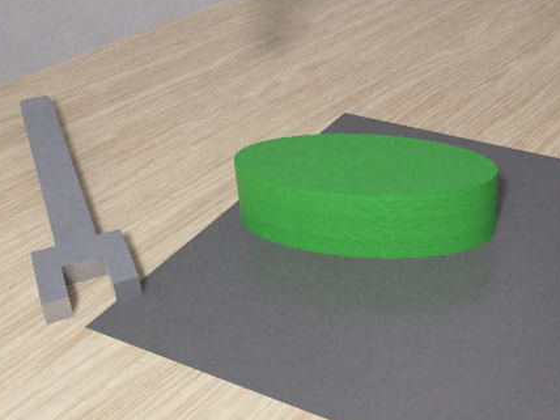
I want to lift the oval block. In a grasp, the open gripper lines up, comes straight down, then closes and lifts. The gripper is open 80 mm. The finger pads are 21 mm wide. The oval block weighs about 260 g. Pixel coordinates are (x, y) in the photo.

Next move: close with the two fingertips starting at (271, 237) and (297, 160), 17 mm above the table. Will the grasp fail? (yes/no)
no
